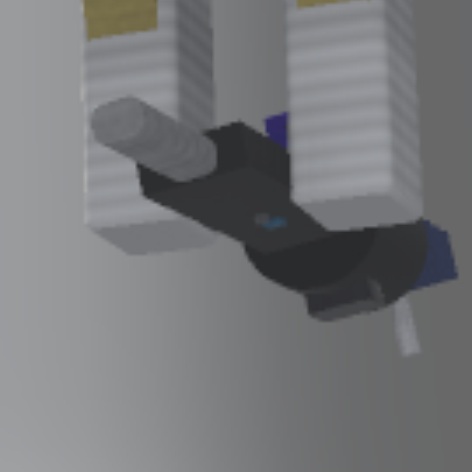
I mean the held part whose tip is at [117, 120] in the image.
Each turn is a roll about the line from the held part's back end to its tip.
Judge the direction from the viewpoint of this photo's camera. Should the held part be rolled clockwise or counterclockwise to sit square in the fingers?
clockwise
